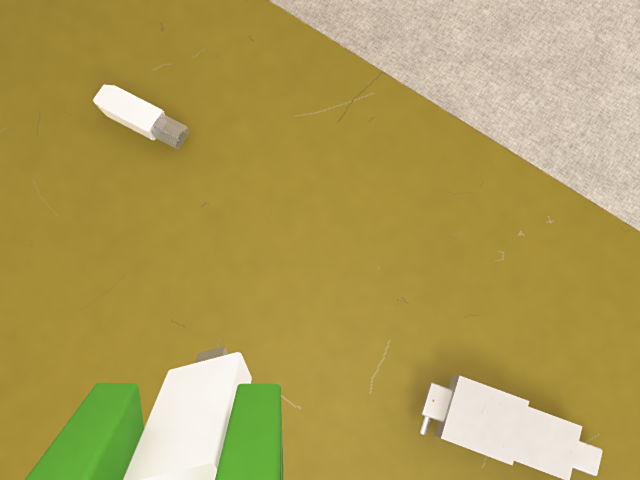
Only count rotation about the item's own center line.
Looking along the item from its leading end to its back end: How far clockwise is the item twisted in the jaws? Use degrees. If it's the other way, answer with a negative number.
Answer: 17
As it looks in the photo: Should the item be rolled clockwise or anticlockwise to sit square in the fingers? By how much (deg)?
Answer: clockwise, 17°
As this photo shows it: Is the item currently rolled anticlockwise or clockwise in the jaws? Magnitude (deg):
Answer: anticlockwise, 17°
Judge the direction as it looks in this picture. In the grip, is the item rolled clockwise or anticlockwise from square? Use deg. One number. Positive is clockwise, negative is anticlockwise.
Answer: -17
